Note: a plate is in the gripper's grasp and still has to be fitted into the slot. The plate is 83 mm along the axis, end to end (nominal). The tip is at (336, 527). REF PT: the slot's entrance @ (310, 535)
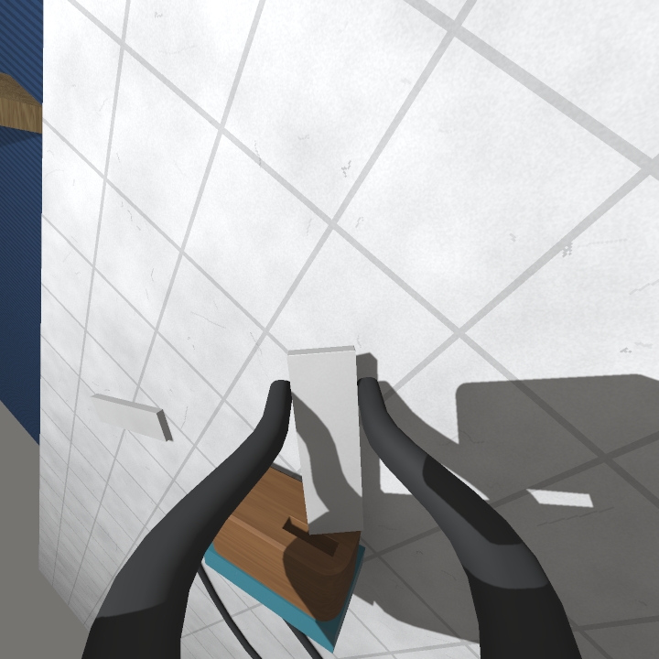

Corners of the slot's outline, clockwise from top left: (289, 515), (338, 542), (332, 556), (282, 527)
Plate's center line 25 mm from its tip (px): (332, 482)
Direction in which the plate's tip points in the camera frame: [0.07, 0.95, 0.32]
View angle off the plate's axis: 37°
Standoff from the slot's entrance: 1.8 mm
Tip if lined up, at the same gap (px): (310, 532)
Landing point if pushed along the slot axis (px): (335, 530)
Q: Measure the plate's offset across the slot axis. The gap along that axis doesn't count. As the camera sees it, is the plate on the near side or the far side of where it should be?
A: the far side
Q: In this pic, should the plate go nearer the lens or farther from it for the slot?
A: Nearer
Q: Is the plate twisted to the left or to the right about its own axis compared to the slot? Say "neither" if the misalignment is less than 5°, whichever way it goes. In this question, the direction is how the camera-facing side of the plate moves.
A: Right
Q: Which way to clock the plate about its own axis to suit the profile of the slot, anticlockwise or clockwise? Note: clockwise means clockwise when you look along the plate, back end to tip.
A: Clockwise
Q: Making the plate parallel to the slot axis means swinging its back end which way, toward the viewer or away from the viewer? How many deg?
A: 4° toward
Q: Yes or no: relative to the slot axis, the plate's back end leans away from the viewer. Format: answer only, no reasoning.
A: Yes
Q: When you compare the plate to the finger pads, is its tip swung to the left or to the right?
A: Right
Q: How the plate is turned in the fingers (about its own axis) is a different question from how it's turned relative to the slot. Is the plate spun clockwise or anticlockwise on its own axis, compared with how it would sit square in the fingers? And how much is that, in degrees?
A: 0°
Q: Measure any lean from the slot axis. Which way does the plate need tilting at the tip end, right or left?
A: Left
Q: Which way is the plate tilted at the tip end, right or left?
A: Right
